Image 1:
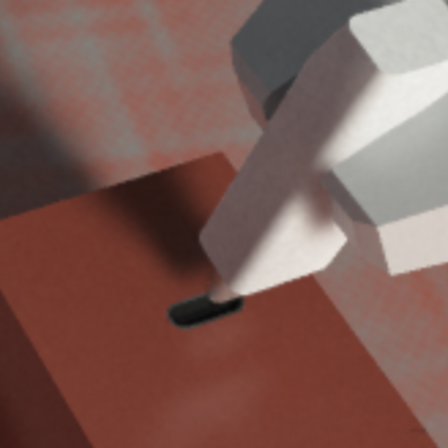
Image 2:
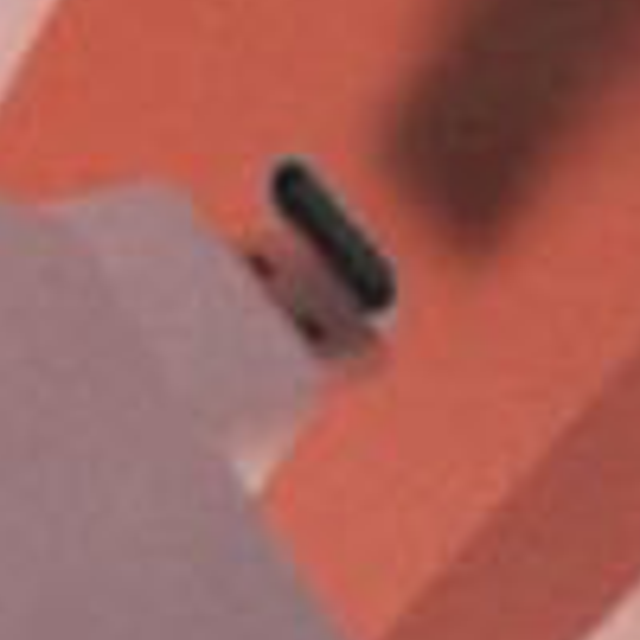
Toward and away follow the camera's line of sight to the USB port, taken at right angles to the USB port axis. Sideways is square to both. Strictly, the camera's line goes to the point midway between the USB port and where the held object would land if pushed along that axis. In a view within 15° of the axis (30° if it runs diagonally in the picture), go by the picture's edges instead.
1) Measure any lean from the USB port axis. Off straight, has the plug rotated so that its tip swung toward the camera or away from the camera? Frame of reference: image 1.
Away from the camera

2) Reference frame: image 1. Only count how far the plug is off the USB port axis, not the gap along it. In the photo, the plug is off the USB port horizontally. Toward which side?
The right side

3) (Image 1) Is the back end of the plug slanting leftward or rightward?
It slants rightward.

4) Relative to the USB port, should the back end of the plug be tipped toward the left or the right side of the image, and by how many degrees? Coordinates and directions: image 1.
Toward the left side, 4 degrees

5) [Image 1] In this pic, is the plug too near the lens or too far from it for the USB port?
Too far

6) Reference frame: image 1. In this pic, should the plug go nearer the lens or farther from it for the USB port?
Nearer
